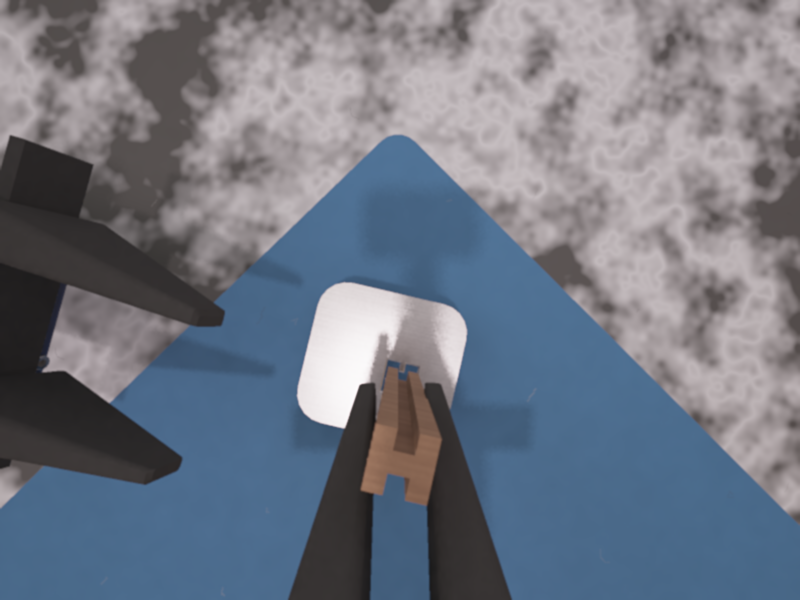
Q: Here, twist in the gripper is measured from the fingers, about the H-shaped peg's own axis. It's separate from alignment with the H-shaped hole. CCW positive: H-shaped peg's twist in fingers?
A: -13°
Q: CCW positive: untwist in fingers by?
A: +13°
